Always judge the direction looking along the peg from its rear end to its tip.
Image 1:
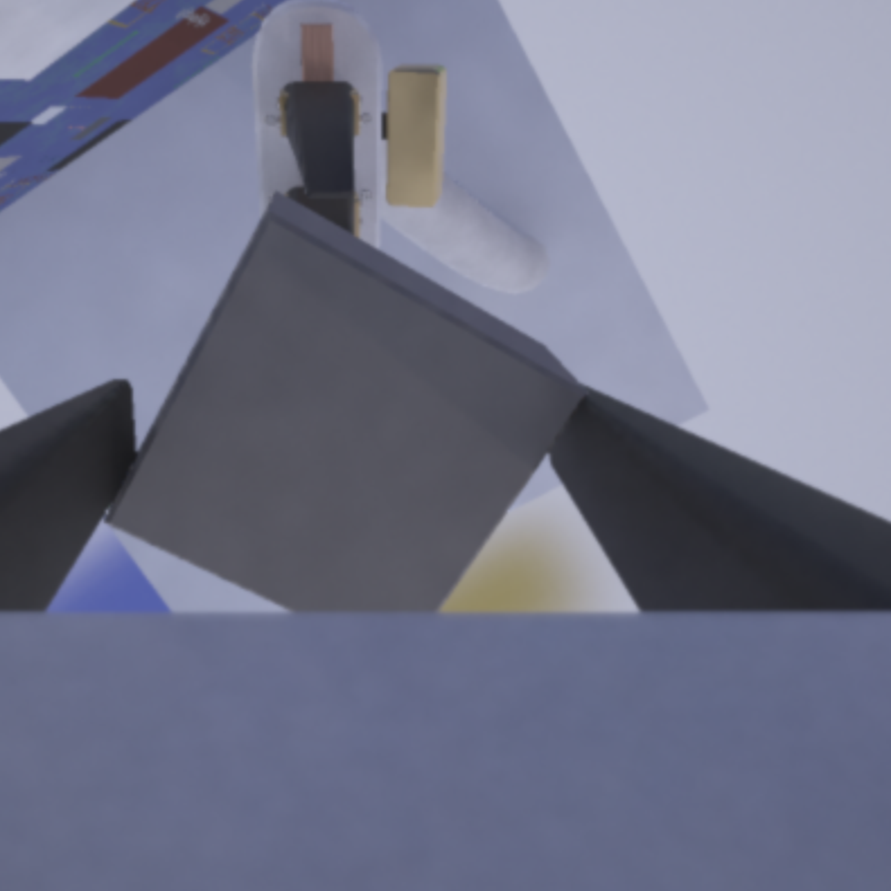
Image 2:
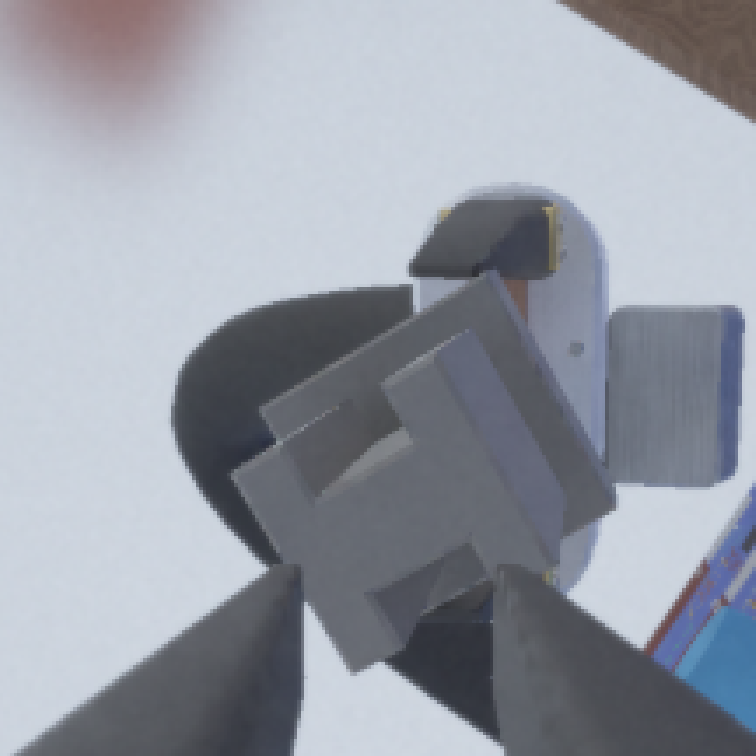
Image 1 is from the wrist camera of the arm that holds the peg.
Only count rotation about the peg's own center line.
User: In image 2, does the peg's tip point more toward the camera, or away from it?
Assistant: Toward
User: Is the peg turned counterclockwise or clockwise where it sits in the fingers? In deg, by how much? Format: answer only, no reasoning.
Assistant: 30° clockwise
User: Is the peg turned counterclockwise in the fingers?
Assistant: No
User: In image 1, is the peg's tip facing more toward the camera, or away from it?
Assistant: Away
